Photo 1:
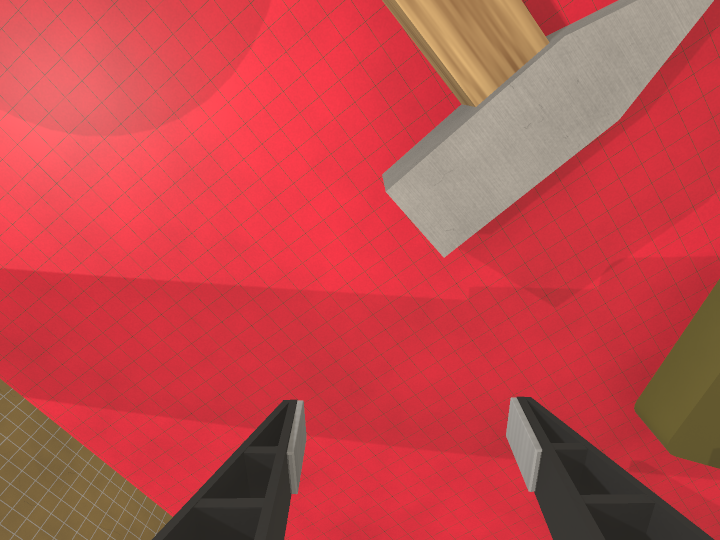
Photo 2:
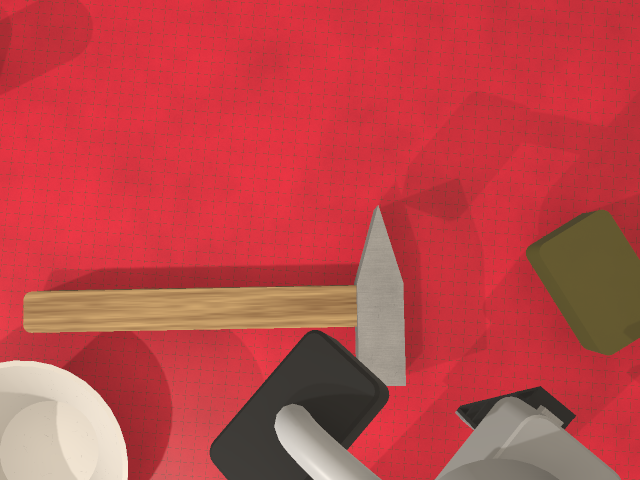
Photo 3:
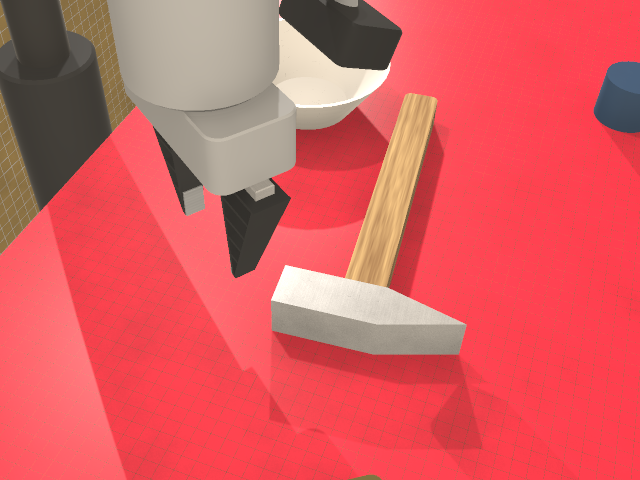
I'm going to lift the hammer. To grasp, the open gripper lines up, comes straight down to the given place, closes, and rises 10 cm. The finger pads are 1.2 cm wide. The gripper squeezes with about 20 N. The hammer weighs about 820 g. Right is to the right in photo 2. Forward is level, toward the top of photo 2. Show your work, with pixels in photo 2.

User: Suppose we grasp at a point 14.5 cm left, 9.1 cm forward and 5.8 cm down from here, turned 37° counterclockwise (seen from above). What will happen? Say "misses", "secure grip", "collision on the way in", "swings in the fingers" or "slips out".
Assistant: Open fingertips: (200, 331) and (205, 253)
Their height above the table: 2.7 cm
Way in: clear.
Between the pads: nothing. They close 0.3 cm short of it.
Answer: misses
